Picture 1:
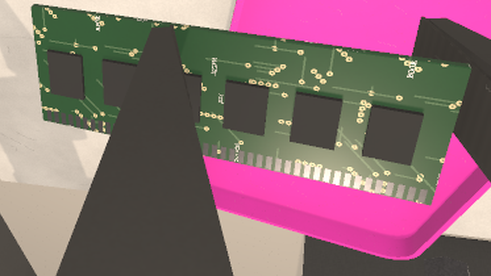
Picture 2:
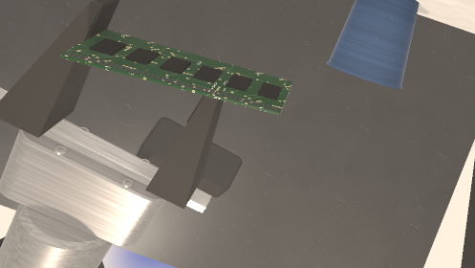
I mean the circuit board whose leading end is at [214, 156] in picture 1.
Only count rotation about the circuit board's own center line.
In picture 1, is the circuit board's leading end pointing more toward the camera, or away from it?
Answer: Away
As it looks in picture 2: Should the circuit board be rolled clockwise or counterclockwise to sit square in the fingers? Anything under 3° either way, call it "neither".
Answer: Clockwise
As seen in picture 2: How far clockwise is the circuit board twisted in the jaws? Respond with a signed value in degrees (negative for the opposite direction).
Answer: -21
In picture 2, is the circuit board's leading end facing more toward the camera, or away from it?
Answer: Toward
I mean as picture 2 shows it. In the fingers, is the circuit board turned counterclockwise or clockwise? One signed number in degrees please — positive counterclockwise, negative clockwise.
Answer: 21
